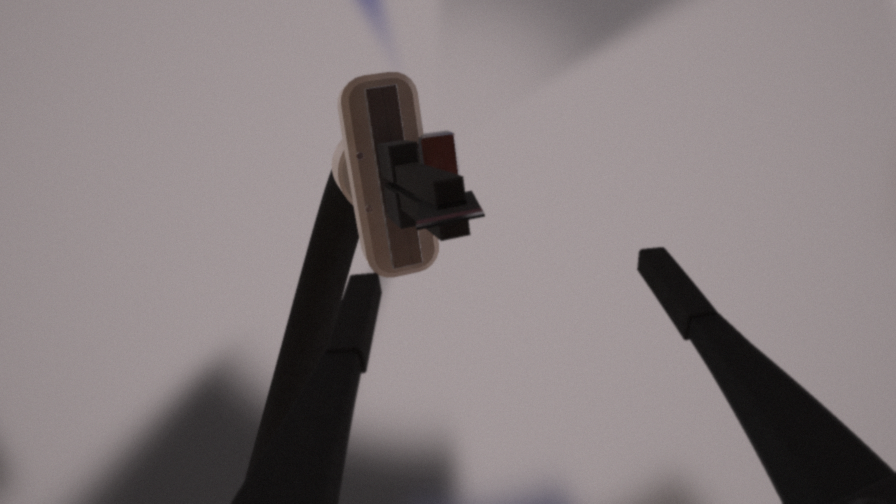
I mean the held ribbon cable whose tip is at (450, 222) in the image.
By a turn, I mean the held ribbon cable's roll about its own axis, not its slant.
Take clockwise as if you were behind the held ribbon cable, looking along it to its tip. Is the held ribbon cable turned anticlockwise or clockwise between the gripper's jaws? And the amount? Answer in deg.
Clockwise, 4°
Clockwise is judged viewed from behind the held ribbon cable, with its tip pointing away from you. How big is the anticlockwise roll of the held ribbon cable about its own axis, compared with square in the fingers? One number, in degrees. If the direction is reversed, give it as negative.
-4
